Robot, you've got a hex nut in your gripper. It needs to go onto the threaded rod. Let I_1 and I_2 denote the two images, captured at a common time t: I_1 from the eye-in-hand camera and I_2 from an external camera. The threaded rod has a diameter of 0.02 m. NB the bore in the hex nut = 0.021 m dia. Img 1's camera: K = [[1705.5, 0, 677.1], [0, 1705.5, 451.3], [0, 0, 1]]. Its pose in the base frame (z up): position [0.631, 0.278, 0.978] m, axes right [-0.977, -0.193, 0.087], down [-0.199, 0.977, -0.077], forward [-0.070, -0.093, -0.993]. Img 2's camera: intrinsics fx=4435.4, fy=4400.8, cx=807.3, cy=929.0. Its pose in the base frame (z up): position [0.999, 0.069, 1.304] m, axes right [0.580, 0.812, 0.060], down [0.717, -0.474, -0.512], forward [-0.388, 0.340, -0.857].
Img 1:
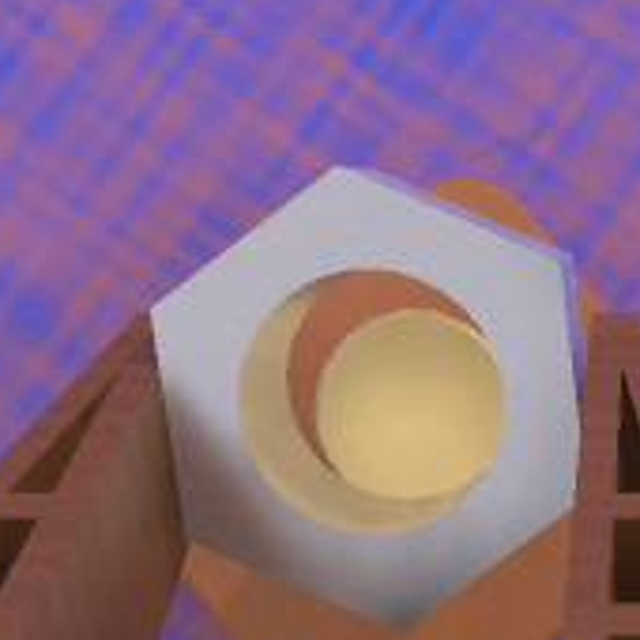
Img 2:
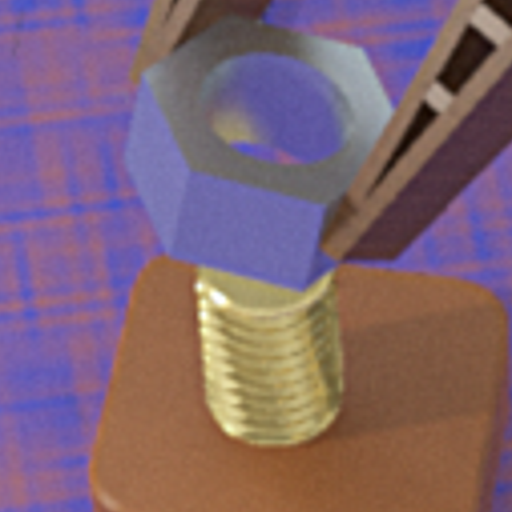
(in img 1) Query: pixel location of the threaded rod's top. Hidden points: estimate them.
(414, 408)
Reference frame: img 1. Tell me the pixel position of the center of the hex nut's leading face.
(405, 381)
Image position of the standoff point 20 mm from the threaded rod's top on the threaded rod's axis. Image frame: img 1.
(399, 384)
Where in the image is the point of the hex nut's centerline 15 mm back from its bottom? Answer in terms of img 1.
(375, 400)
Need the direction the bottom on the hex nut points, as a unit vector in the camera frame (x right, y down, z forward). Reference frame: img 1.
[0.00, -0.14, 0.99]
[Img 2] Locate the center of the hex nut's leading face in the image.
(255, 196)
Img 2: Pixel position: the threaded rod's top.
(265, 260)
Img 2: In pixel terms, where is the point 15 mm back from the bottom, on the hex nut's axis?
(274, 119)
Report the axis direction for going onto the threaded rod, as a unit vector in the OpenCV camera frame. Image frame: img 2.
[-0.06, 0.51, 0.86]
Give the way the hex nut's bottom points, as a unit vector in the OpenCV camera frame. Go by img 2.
[-0.27, 0.58, 0.77]
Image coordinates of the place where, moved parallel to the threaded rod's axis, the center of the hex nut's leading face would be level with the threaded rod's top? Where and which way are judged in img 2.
(260, 263)
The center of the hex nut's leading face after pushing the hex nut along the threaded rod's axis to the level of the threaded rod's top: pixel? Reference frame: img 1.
(416, 398)
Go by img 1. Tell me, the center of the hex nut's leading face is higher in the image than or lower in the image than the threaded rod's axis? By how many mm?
higher, 1.0 mm
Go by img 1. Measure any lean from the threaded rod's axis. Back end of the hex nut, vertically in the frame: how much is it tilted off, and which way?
13°, down
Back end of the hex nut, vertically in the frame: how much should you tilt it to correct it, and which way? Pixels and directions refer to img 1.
13°, up
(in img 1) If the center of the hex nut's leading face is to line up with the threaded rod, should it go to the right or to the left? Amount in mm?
left, 0.1 mm
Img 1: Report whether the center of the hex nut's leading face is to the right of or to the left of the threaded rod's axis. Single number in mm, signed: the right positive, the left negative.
0.1
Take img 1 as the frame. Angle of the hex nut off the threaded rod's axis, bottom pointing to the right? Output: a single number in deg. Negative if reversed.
5
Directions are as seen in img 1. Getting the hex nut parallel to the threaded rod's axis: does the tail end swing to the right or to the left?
right
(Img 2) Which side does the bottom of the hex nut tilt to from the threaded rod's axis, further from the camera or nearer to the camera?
nearer
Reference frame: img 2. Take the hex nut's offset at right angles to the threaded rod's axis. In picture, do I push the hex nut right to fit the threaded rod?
Yes
